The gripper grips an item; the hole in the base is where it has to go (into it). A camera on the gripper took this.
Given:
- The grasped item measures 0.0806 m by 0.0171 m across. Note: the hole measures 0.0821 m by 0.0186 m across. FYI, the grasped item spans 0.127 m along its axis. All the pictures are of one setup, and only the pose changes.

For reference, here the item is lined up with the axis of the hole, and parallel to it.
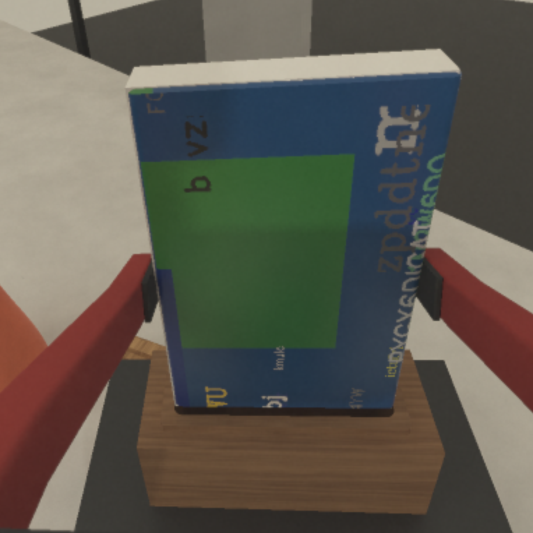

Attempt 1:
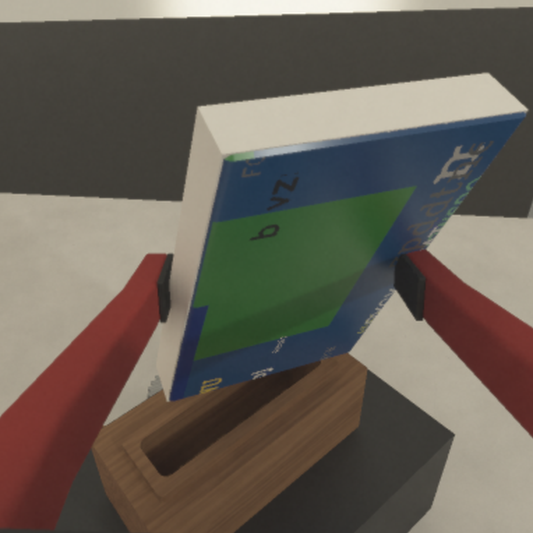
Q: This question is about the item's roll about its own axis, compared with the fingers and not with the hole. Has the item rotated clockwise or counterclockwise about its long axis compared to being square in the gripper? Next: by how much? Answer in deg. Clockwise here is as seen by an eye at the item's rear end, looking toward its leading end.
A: counterclockwise, 21°
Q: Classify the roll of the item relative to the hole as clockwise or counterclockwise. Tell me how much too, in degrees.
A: clockwise, 18°
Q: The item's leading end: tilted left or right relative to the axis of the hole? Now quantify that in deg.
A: left, 12°
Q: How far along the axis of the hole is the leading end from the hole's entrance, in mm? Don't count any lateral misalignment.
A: 12 mm

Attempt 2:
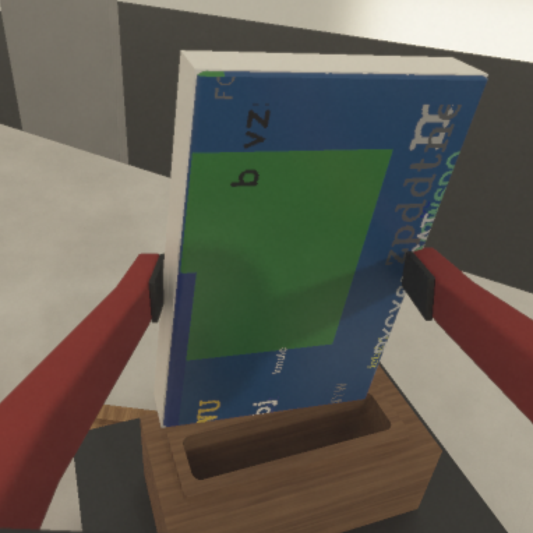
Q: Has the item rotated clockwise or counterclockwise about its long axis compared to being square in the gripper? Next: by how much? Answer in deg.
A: counterclockwise, 18°
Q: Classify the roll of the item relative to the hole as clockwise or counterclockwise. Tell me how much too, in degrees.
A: clockwise, 3°
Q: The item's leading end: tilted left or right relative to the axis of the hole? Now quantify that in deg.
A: left, 5°
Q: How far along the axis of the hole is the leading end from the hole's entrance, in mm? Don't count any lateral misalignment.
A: 17 mm

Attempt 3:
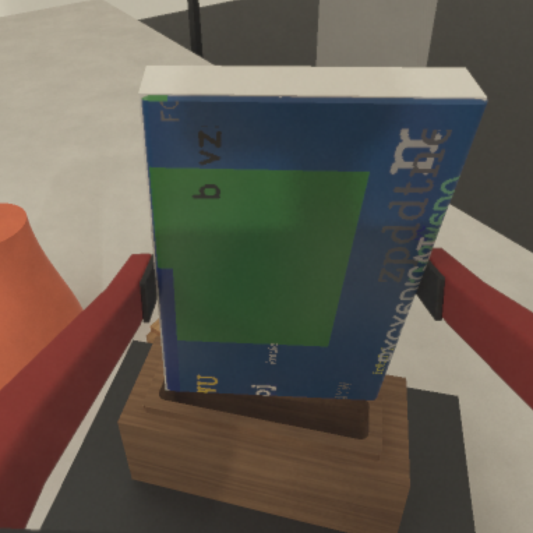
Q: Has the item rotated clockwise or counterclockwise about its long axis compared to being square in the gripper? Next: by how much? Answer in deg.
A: 0°
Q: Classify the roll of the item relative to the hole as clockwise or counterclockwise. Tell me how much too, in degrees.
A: counterclockwise, 12°
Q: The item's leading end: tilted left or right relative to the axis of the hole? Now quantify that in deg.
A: left, 4°
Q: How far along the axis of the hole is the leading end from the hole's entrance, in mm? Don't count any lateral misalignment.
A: 8 mm

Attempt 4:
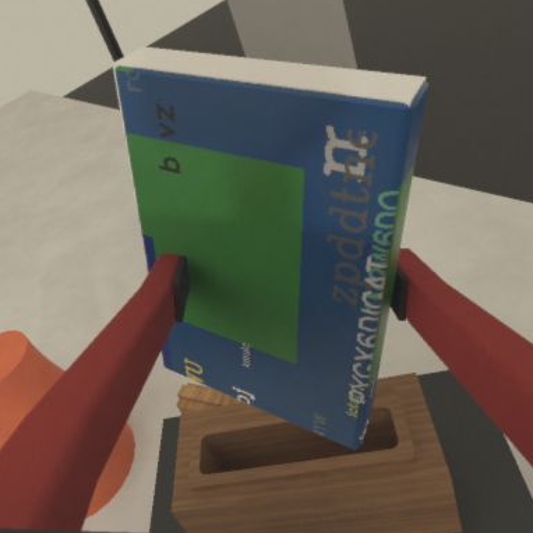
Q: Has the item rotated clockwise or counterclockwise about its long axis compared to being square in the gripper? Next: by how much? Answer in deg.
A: clockwise, 27°
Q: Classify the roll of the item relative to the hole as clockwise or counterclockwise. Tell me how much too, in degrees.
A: clockwise, 27°
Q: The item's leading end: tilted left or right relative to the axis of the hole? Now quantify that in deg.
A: left, 15°
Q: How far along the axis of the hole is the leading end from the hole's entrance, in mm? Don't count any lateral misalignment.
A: 34 mm

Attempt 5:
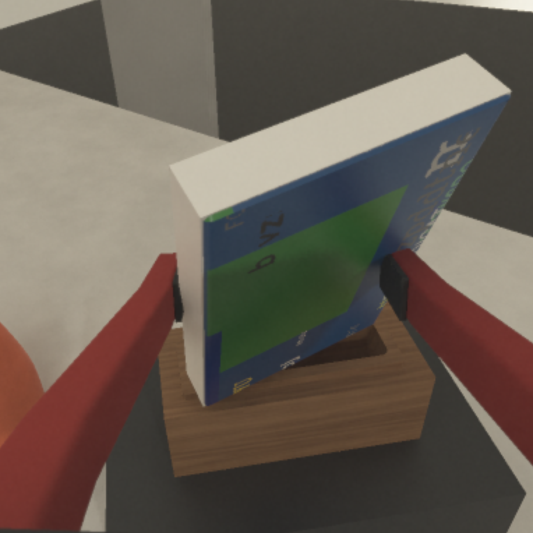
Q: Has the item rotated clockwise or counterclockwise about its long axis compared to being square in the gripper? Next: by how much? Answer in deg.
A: counterclockwise, 28°
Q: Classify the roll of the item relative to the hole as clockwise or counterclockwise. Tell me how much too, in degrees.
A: counterclockwise, 18°
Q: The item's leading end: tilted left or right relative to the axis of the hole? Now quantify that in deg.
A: left, 6°
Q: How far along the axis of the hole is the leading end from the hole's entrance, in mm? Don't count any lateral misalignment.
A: 7 mm

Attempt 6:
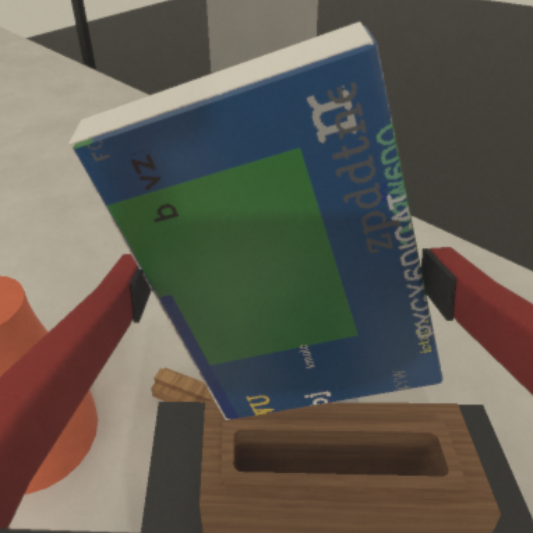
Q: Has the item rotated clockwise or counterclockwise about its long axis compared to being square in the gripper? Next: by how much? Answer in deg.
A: 0°
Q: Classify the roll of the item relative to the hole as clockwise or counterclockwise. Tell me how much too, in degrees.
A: 0°
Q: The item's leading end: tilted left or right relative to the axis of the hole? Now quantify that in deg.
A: right, 16°
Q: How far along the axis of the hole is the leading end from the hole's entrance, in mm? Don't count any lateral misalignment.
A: 32 mm

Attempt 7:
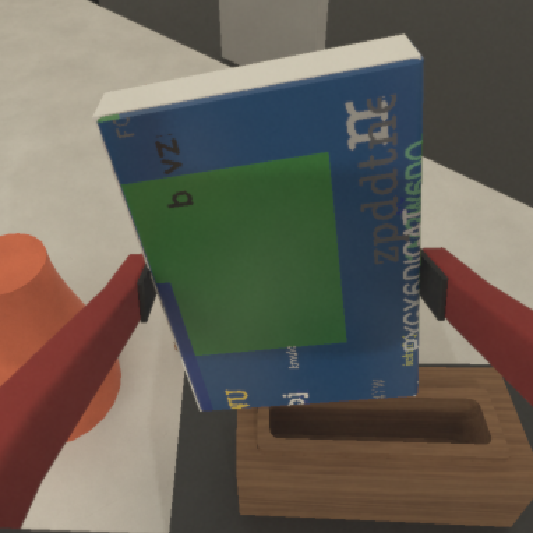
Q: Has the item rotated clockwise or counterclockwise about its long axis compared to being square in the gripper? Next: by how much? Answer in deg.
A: 0°
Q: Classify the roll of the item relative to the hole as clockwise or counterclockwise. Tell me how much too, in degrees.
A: counterclockwise, 1°
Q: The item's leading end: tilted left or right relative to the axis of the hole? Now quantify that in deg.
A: right, 9°
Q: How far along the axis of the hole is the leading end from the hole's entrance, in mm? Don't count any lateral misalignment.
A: 16 mm
